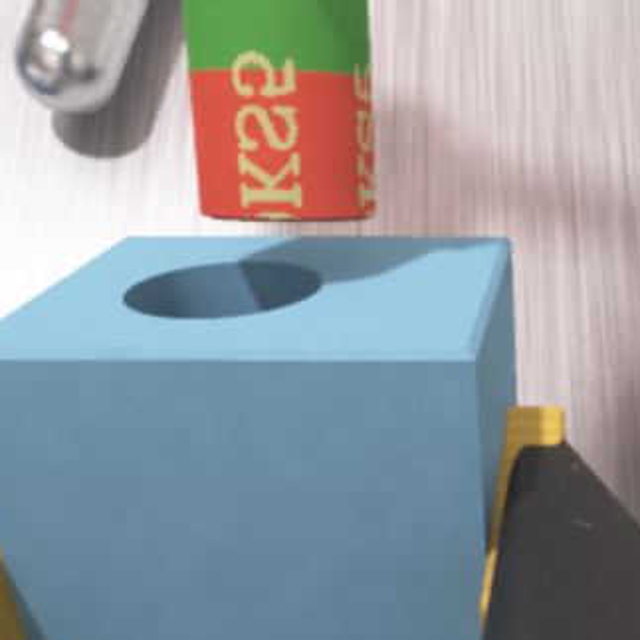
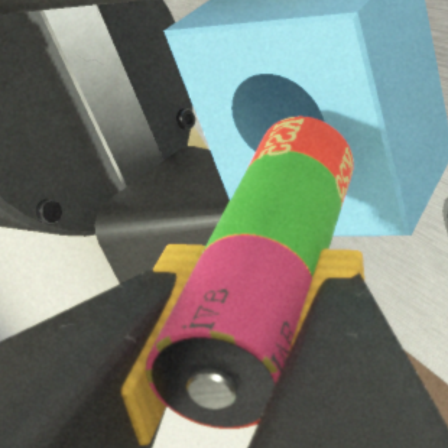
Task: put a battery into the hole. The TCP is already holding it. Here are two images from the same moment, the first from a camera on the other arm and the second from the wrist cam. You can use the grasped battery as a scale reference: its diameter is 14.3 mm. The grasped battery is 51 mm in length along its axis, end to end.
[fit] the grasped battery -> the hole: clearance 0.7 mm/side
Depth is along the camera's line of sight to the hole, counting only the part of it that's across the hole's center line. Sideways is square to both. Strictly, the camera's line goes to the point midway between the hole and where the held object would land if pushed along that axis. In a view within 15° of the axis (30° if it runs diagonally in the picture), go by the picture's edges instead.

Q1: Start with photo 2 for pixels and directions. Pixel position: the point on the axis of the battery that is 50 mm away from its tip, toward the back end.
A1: x=213, y=384
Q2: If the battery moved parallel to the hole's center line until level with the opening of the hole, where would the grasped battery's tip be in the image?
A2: x=318, y=145
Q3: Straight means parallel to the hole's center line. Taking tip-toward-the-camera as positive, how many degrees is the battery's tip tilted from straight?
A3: -8.2 degrees
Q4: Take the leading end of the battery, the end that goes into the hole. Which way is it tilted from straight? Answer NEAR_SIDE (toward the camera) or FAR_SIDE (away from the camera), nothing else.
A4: FAR_SIDE
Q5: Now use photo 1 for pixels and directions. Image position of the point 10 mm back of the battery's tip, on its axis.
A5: x=282, y=92
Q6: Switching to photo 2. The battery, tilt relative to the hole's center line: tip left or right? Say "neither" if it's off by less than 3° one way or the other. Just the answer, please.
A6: left
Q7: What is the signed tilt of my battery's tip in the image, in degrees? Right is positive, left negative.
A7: -7.5°
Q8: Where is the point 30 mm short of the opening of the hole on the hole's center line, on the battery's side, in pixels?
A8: x=182, y=224
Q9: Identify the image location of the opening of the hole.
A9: x=278, y=121
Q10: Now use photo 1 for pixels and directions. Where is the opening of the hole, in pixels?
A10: x=225, y=288
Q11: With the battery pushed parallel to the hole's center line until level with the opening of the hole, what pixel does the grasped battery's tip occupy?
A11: x=297, y=269
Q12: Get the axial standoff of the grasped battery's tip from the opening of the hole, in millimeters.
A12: 4.4 mm
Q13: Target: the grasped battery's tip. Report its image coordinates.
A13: x=290, y=218
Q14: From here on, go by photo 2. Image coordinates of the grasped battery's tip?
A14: x=307, y=158
